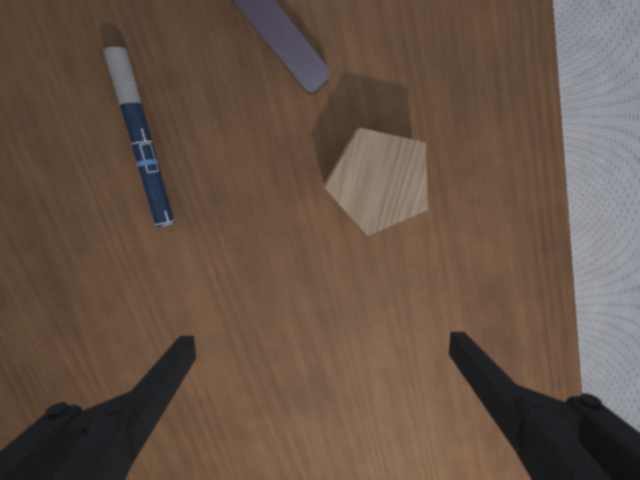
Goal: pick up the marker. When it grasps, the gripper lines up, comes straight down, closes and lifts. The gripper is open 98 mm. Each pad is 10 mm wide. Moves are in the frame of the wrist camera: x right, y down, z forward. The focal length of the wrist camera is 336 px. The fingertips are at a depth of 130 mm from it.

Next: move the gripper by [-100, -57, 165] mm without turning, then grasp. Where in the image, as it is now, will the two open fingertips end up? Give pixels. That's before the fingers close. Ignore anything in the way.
[150, 221] and [263, 220]

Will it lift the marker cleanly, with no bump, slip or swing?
No.

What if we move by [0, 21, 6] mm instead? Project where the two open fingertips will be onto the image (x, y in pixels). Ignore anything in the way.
[200, 394] and [443, 390]

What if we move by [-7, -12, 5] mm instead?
[182, 313] and [427, 309]

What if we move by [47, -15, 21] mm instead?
[317, 298] and [534, 295]
